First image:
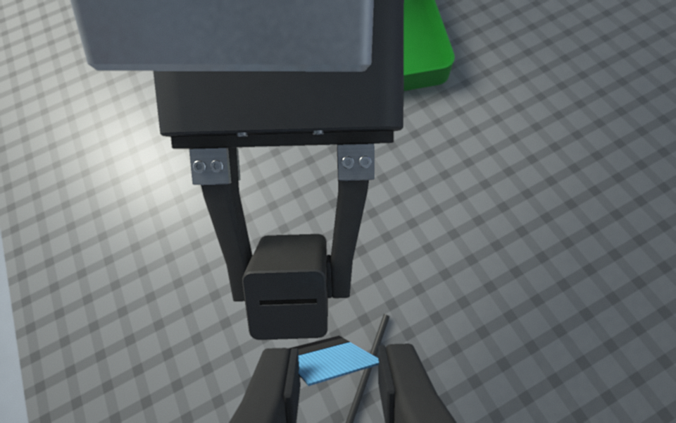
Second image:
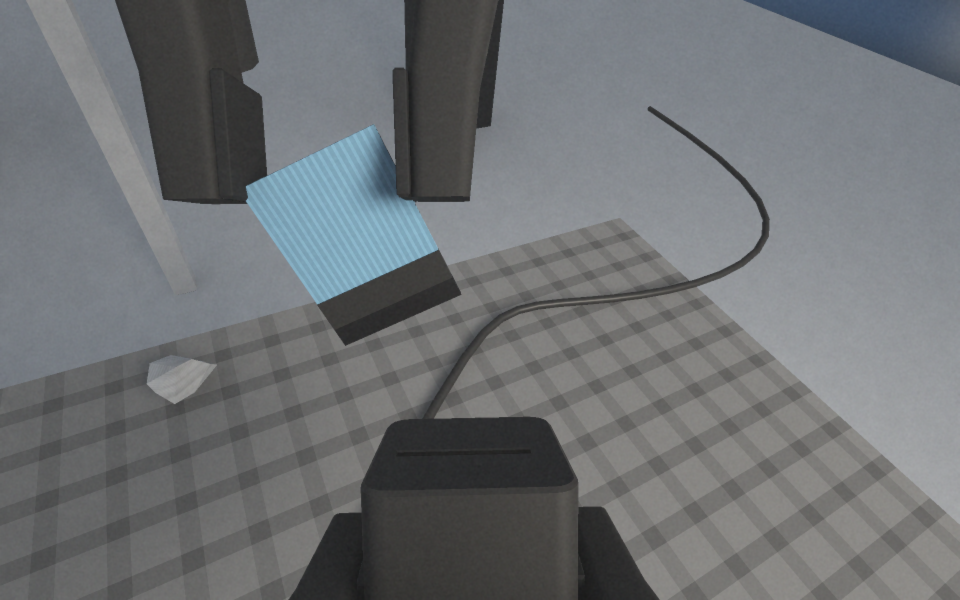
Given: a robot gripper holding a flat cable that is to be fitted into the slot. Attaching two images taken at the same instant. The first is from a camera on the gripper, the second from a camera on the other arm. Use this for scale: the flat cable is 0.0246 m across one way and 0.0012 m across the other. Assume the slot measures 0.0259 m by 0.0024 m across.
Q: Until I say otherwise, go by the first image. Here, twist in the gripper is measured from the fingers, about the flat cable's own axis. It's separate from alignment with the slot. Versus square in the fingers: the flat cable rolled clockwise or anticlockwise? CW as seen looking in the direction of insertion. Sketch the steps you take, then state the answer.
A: Across its leading end, its midline runs from (278, 352) to (339, 336)
Square in the fingers, that would run from (278, 349) to (339, 339)
So it's rolled about 5° anticlockwise
Answer: Anticlockwise
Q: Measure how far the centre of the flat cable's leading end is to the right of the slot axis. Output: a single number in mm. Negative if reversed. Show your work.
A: Leading end at (310, 344), slot at (288, 302)
Gap along the axis ≈ 25.7 mm
Pushed straight in, it lands at (313, 304)
Its miss has a component of 25.5 px to the right
Scale that way ≈ 2.21 px/mm
Offset = 25.5 / 2.21 = 11.5 mm
Answer: 11.5
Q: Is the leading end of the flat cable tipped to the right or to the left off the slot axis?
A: Left
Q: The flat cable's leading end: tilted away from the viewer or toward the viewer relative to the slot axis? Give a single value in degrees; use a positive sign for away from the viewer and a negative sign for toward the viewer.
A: 28
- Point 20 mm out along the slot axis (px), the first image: (282, 331)
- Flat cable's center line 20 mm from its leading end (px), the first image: (330, 359)
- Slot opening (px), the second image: (464, 451)
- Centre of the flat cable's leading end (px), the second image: (402, 319)
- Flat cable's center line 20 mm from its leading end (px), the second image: (348, 229)
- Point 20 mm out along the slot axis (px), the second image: (462, 349)
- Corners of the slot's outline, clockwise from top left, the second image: (397, 450), (530, 447), (531, 452), (395, 455)
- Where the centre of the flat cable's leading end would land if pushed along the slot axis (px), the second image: (406, 449)
